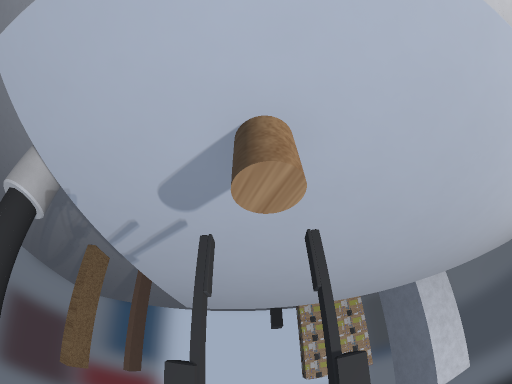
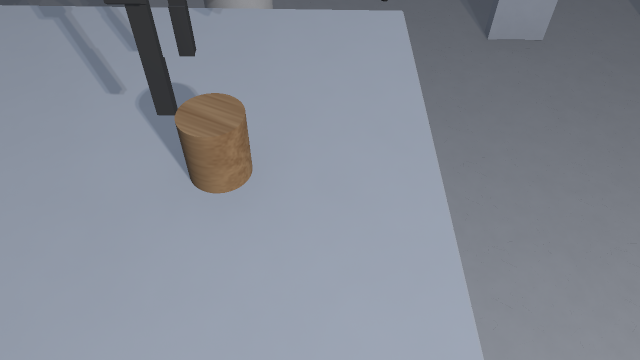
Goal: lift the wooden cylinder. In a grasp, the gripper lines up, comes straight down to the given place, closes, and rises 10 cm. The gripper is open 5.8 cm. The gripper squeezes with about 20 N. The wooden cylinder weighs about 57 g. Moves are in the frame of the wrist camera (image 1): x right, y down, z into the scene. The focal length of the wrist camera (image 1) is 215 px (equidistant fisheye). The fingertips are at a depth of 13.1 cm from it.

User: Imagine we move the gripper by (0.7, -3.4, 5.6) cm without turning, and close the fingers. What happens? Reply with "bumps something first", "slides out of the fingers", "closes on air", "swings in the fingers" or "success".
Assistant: closes on air

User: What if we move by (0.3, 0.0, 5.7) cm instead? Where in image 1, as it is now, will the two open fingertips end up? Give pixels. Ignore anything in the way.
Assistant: (229, 224) and (293, 221)

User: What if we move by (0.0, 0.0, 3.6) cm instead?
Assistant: (222, 228) and (295, 224)

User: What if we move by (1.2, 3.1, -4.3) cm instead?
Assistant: (226, 319) and (345, 309)

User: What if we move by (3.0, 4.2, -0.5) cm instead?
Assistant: (260, 301) and (345, 292)

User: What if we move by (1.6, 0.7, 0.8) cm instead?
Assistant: (239, 245) and (324, 240)

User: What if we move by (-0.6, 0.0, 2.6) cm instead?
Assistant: (213, 230) and (290, 226)

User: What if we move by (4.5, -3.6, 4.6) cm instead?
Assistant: (277, 184) and (342, 181)

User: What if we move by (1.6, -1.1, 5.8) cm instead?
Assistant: (243, 212) and (308, 208)
